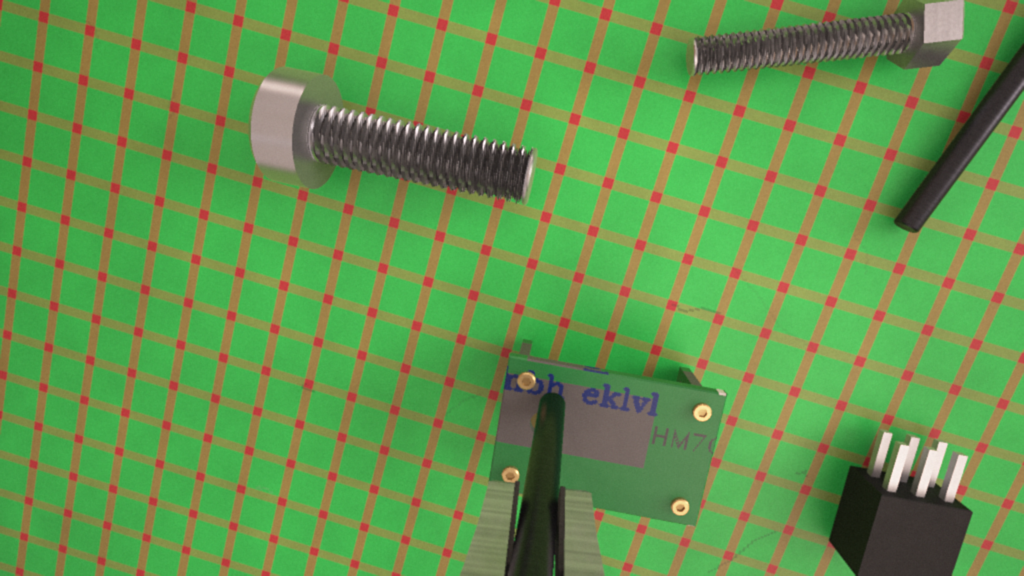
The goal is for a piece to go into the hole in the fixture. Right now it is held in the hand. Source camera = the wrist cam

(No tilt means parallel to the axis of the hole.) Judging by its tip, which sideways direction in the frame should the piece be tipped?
Left

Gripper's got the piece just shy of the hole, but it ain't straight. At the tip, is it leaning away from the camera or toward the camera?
Toward

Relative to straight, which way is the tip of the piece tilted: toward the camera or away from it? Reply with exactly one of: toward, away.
toward

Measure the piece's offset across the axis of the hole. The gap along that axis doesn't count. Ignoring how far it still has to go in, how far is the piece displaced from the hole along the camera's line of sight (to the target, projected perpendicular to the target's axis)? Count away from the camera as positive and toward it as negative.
-6 mm

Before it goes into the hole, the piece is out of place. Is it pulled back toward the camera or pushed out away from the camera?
Pulled back

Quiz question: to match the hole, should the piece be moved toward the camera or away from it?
Away from it

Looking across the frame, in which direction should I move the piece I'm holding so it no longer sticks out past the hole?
To the left.

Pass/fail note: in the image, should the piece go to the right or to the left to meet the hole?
To the left

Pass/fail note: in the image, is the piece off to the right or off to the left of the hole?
Off to the right
